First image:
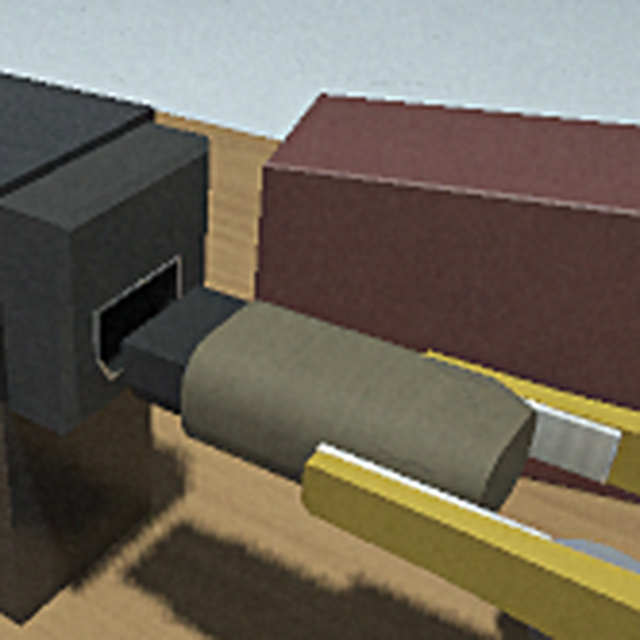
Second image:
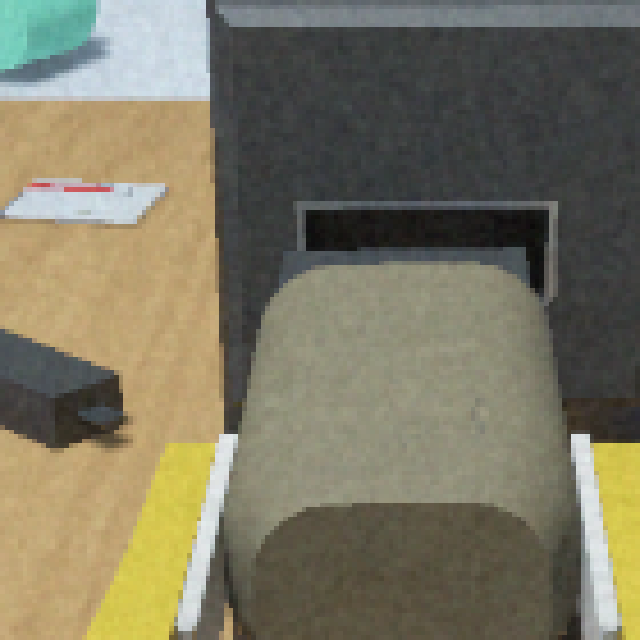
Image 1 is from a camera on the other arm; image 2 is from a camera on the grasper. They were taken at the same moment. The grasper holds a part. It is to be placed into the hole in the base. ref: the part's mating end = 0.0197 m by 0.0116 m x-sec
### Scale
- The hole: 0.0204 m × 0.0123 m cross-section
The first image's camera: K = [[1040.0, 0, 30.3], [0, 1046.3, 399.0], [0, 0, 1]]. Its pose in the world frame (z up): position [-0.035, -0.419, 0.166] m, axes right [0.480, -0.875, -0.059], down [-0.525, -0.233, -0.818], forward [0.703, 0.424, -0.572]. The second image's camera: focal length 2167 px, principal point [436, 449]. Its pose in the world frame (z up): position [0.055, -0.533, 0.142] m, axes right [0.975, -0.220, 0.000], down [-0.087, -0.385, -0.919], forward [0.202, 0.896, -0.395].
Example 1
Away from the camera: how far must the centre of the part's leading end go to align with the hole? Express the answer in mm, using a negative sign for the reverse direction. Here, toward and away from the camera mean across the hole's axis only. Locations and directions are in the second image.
-1.4
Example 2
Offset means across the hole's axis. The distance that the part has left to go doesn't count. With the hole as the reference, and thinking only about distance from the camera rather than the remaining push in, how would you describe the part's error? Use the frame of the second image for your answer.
Further from the camera than the target
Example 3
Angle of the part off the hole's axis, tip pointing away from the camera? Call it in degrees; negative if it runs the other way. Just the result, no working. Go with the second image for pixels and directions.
0
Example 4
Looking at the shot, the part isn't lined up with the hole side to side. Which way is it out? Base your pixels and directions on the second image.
Left
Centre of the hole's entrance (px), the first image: [139, 321]
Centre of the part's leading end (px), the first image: [160, 344]
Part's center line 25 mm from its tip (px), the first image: [309, 400]
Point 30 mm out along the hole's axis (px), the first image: [314, 386]
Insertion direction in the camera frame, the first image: [-0.75, -0.34, 0.57]
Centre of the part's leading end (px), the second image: [406, 315]
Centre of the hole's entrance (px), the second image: [426, 278]
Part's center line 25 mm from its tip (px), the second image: [404, 432]
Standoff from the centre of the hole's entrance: 5.2 mm
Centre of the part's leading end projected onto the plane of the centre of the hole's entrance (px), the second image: [406, 294]
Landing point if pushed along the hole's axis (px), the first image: [132, 333]
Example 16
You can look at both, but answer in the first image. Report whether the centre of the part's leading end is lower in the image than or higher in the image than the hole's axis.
Lower
